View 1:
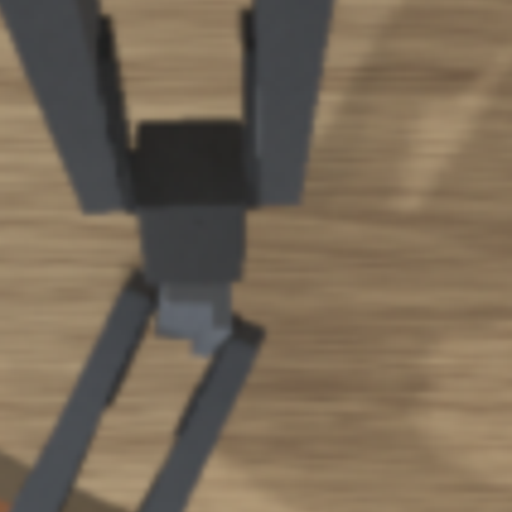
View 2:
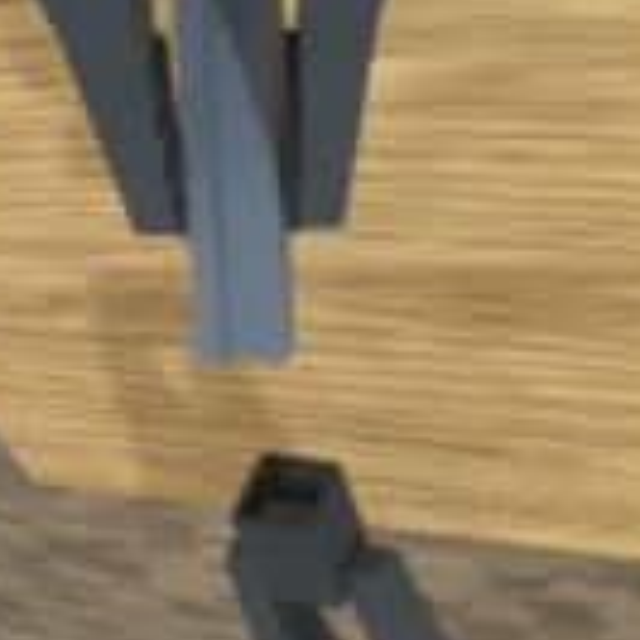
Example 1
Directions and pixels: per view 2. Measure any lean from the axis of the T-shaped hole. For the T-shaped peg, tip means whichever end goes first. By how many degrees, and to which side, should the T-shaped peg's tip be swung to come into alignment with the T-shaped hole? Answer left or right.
16 degrees, right
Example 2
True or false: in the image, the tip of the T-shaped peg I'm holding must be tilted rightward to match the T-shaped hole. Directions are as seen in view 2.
True
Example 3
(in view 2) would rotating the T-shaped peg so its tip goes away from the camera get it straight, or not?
yes
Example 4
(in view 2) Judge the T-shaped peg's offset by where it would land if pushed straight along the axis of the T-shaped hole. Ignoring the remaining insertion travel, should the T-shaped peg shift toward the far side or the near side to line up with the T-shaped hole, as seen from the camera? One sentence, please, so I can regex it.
It should shift toward the near side.
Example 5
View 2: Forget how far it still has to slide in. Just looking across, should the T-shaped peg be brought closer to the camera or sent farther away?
closer
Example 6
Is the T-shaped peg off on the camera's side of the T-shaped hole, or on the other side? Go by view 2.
the other side
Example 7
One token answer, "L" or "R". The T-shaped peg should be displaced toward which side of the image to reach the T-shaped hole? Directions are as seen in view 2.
L
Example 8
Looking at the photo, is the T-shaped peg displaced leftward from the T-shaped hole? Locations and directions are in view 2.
No
